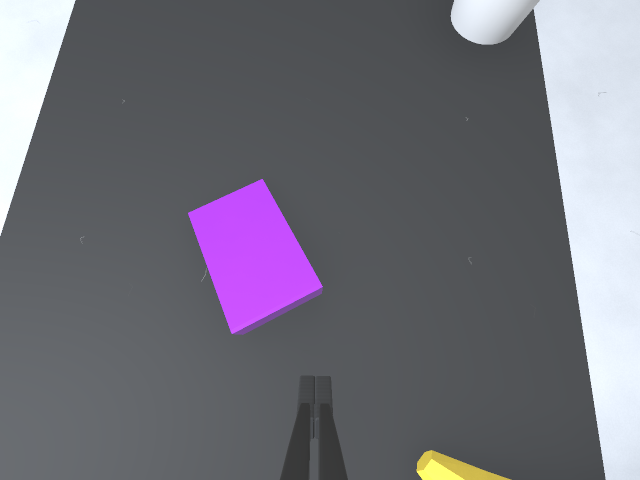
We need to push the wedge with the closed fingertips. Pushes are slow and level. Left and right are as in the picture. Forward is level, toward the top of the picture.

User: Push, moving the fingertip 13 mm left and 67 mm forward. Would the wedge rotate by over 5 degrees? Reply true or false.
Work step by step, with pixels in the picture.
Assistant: The push goes from (315, 384) to (291, 250).
In the picture, it goes mostly up.
The center of mass is at (258, 265). Projected to the push's height, it's at (255, 261).
The push's line passes right of the center of mass.
Pushing up, right of the center of mass, turns it counterclockwise.
Answer: true

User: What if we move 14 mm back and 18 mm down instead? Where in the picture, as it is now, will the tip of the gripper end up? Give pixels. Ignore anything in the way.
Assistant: (315, 409)

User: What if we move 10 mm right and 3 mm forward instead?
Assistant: (336, 378)

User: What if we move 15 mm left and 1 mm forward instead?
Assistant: (285, 381)

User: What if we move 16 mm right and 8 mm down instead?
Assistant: (345, 382)

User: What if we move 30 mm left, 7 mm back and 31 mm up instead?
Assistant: (237, 413)

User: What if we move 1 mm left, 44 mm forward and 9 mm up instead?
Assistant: (313, 291)

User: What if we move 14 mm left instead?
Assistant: (286, 384)
